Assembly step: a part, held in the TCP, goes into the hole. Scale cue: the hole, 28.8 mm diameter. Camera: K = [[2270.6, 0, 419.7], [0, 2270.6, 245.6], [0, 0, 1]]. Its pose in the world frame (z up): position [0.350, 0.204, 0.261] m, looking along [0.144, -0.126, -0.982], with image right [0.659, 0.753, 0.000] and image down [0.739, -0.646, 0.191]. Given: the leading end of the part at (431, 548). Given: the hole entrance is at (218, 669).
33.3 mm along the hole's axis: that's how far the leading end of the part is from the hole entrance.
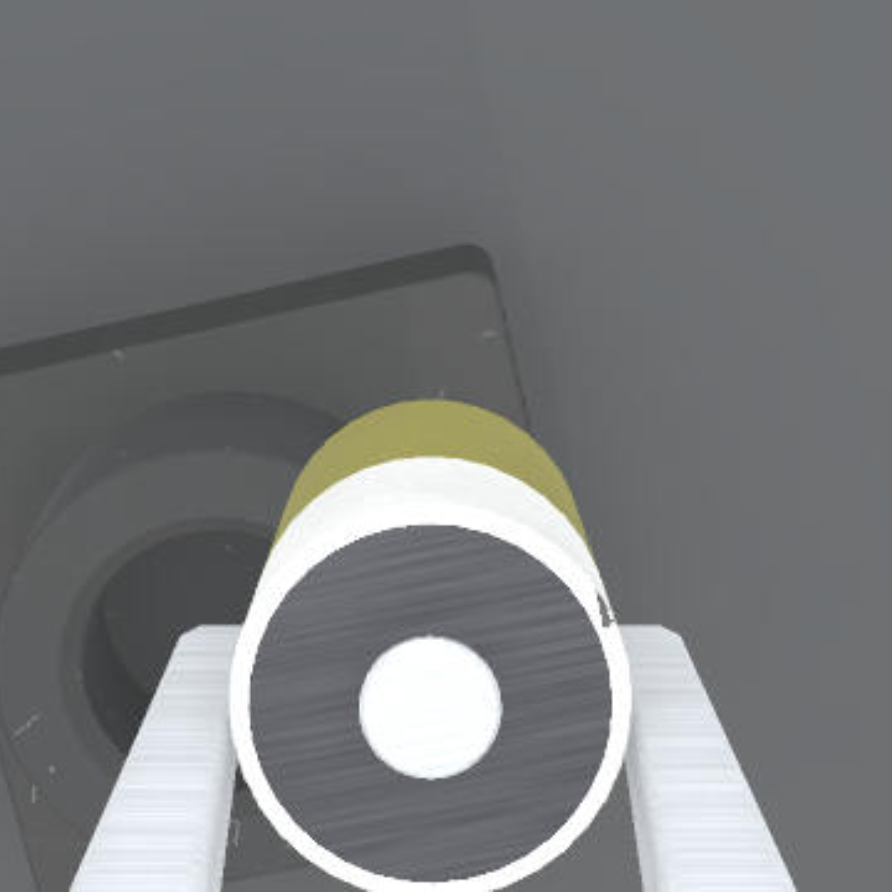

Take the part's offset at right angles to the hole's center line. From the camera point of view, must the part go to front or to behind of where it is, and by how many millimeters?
To behind, 27 mm
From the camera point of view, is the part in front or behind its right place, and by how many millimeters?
In front, 27 mm
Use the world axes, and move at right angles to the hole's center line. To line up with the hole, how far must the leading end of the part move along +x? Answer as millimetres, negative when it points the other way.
+4
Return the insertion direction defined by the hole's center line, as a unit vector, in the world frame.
[0.00, 0.00, -1.00]
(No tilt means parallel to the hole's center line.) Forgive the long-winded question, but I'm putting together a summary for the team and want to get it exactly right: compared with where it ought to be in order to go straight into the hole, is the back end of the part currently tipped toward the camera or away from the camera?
Toward
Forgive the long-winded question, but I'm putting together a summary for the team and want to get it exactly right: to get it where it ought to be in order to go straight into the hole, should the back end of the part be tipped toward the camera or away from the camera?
Away
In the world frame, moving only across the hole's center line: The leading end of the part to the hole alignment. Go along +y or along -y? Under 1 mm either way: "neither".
-y
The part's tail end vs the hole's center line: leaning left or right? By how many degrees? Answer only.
1° left
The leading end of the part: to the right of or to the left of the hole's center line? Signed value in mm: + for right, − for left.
+18
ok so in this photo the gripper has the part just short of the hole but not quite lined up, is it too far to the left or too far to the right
too far to the right
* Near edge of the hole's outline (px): (234, 537)
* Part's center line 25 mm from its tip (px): (430, 615)
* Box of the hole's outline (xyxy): [79, 536, 357, 800]
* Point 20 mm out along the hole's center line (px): (199, 749)
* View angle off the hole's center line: 22°
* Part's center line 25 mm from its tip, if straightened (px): (432, 655)
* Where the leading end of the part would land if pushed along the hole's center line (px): (429, 442)
